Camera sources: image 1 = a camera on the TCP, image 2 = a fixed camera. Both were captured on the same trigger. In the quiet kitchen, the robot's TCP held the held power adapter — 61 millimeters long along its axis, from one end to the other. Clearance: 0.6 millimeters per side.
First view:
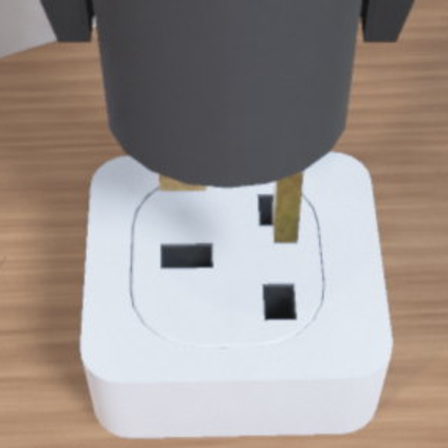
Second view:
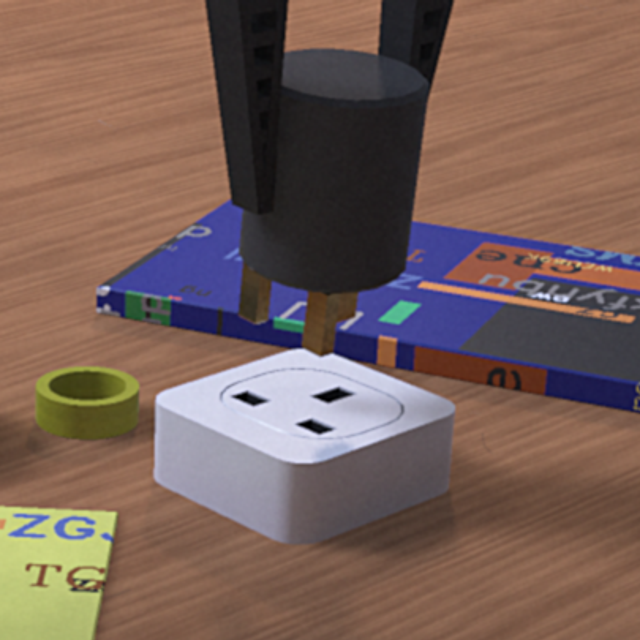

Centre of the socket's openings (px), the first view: [226, 255]
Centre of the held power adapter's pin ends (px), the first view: [227, 185]
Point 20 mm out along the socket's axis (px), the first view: [226, 181]
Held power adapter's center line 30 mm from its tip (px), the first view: [227, 30]
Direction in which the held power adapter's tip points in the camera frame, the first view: [0.00, 0.57, 0.82]
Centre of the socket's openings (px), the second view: [311, 402]
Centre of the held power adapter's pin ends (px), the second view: [314, 326]
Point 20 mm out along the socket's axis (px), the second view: [315, 323]
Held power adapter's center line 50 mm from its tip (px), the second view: [337, 122]
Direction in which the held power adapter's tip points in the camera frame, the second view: [-0.04, 0.87, 0.50]
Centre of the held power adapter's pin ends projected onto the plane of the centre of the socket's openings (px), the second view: [310, 402]
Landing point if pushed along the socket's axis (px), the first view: [227, 256]
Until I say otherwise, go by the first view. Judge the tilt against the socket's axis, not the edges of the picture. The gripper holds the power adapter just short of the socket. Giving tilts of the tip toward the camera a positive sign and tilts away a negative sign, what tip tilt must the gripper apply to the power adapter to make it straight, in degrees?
-4°
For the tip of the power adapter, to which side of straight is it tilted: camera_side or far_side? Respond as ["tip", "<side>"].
["tip", "camera_side"]
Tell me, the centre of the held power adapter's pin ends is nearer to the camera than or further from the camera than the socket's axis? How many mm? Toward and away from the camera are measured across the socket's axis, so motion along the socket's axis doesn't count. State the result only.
Nearer, 0.3 mm
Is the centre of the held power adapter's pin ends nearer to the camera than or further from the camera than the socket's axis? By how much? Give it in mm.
Nearer, 0.3 mm
